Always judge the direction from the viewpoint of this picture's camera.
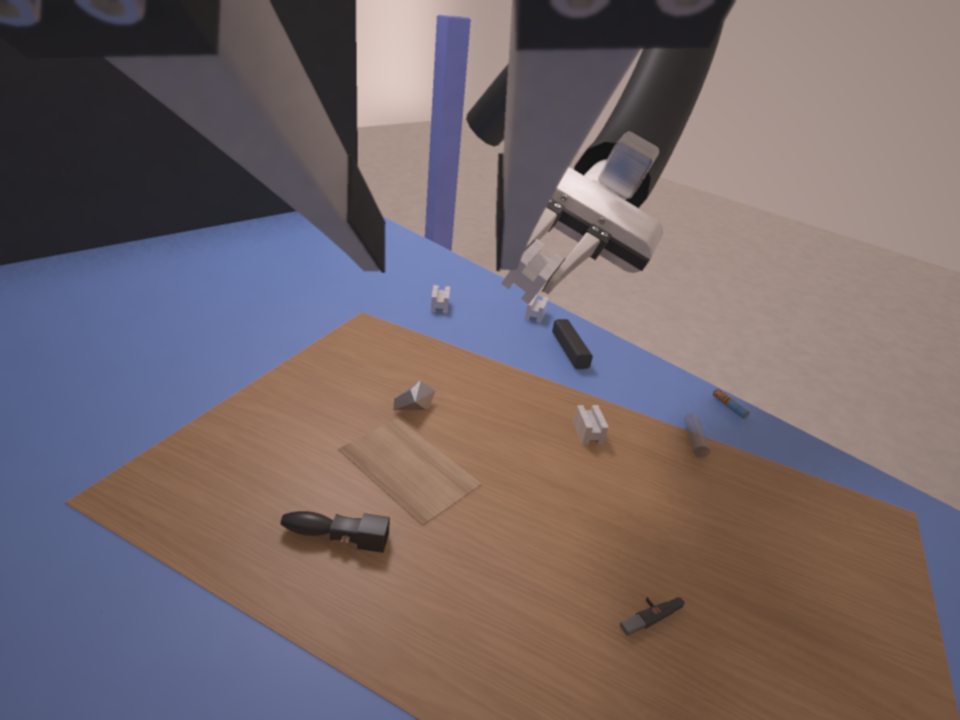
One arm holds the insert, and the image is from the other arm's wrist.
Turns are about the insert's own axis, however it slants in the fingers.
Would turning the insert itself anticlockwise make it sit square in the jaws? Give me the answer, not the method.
yes
